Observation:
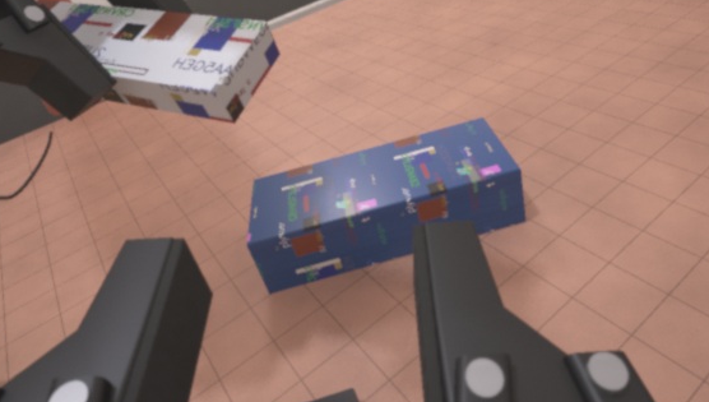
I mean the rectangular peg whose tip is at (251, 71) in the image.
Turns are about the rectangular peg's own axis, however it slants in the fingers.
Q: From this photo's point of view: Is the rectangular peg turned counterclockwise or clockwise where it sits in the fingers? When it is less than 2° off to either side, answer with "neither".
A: counterclockwise
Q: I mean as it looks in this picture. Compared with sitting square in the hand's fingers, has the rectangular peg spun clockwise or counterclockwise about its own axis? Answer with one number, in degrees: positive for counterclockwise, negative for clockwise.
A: 16
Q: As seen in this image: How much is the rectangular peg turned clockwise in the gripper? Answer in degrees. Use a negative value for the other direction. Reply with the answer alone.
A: -16
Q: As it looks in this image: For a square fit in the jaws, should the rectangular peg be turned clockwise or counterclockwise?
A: clockwise
